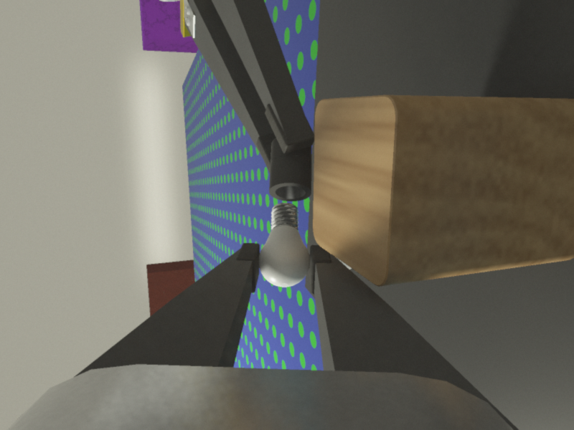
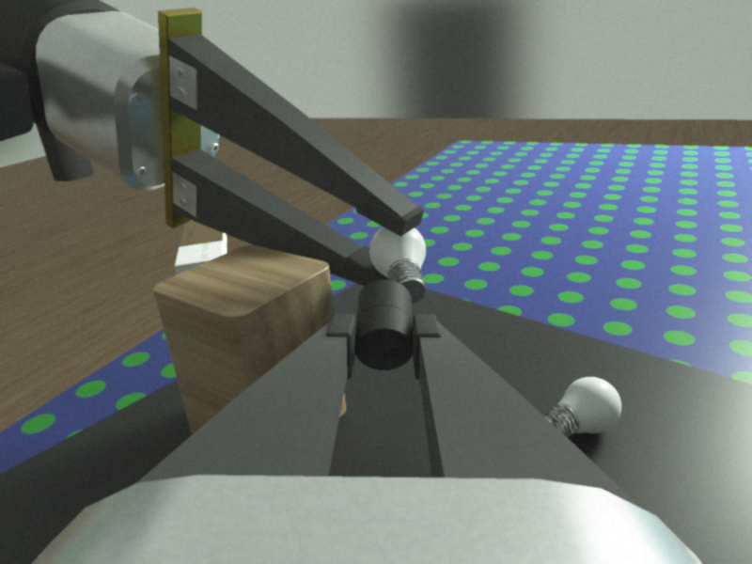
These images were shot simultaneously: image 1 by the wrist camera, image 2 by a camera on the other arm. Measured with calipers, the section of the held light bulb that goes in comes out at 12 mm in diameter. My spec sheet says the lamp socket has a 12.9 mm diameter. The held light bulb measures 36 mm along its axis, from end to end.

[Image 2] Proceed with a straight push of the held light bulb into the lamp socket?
Not yet. Tilt the held light bulb's rear end 9.3° to the right, pivoting on its leading end. Move the held light bulb 8.8 mm to the left. Then push it straight in.
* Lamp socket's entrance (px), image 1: x=290, y=192
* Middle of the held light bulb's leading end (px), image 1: x=285, y=209
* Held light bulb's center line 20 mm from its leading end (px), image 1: x=284, y=249
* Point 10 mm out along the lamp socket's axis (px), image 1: x=289, y=214
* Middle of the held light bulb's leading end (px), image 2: x=409, y=292
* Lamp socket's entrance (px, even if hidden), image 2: x=384, y=300
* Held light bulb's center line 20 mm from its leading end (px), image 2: x=399, y=259
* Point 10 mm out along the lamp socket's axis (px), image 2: x=384, y=282
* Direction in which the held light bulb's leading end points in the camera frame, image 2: [0.14, 0.61, -0.78]
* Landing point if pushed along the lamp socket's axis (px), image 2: x=410, y=300
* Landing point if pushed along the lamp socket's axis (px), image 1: x=285, y=200
